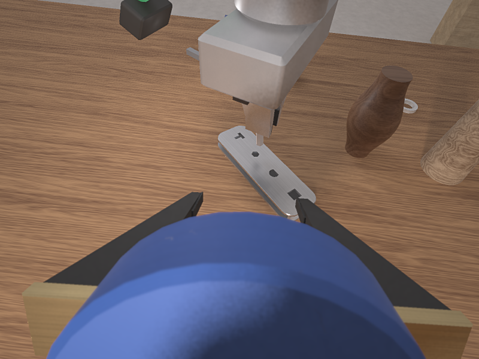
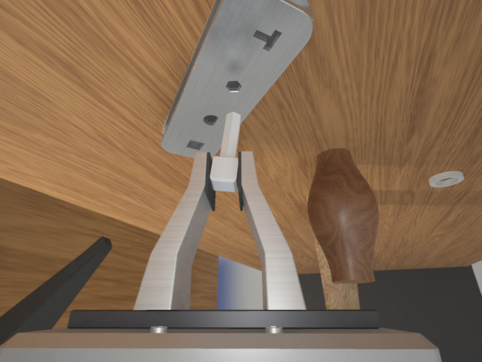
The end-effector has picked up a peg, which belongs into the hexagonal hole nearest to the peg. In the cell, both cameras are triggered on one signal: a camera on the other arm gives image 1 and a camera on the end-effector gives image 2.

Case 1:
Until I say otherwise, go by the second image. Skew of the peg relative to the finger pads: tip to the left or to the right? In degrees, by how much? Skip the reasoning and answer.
Right, 6 deg
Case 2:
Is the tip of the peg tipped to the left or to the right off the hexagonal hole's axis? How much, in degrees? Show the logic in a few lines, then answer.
Tip at [233, 117]
30 mm back along its center line: [226, 168]
If it were straight, that would be at [233, 171]
The difference has a component of 6.8 px to the left
At about 2.23 px/mm, that's 6.8 / 2.23 = 3.0 mm
Its back end leans asin(3.0 / 30) = 6° that way, so its tip points to the right
So: Right, 6 deg
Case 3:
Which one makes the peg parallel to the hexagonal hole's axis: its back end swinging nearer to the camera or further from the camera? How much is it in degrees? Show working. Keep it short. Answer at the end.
If it were straight, the peg would be seen about 52° from end-on
It's seen about 49° from end-on
Its back end leans 52 - 49 = 3° nearer to the camera, so its tip points further from the camera
So: Further, 3 deg
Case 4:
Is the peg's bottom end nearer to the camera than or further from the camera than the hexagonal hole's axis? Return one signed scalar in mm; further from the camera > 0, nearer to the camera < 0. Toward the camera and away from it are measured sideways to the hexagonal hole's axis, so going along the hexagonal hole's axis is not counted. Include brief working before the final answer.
The second image: tip at [233, 117], hexagonal hole at [233, 86]
The first image: tip at [259, 143], hexagonal hole at [255, 154]
Let g be the gap along the axis, d the offset away from the second image's camera, and s the offset to the right in the second image
s ≈ 0.3 mm
In the second image it looks 14.4 mm out along the axis: 0.73 g + 0.69 d = 14.4
In the first image it looks 11.3 mm out along the axis: 0.69 g - 0.28 d + 0.67 s = 11.3
Solving: g = 17.2 mm, d = 2.7 mm
So: 2.7
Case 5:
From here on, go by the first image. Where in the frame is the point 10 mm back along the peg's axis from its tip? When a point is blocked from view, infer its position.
[259, 136]
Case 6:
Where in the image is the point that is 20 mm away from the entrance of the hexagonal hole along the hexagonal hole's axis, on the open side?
[257, 140]
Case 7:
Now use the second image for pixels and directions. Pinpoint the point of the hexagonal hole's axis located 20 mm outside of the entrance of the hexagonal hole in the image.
[233, 118]
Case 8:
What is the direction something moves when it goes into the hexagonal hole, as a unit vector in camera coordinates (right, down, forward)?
[0.00, -0.91, 0.42]
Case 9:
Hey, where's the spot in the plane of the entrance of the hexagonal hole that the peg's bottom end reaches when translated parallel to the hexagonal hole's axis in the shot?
[234, 90]
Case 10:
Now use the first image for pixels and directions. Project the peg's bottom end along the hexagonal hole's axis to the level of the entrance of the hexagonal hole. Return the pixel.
[257, 154]
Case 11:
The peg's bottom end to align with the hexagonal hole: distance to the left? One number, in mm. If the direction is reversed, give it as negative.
2.8
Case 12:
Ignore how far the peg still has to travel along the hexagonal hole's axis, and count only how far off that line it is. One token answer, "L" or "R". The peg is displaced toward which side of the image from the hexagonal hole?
R
